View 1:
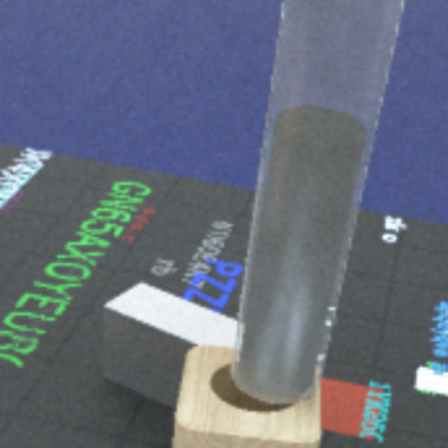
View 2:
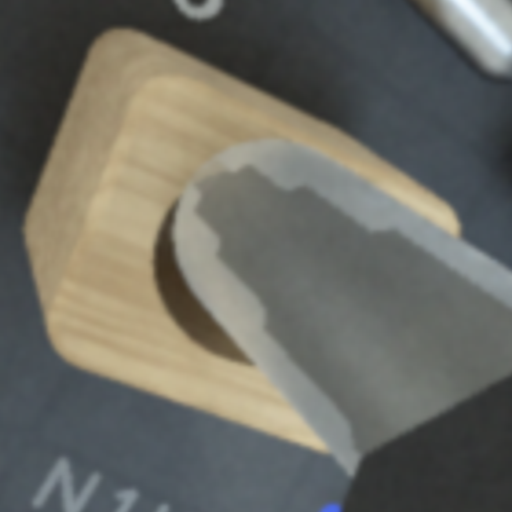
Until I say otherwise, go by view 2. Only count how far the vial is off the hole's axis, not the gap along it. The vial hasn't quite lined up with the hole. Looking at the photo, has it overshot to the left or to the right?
It has overshot to the right.
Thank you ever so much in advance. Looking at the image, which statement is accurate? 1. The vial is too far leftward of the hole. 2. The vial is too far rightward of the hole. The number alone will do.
2
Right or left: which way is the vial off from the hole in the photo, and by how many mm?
Right, 2.2 mm
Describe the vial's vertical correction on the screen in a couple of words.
Move it down
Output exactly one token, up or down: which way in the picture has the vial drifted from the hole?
up
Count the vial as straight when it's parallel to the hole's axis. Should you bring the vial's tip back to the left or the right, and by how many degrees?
The right, 4°
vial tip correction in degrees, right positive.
4
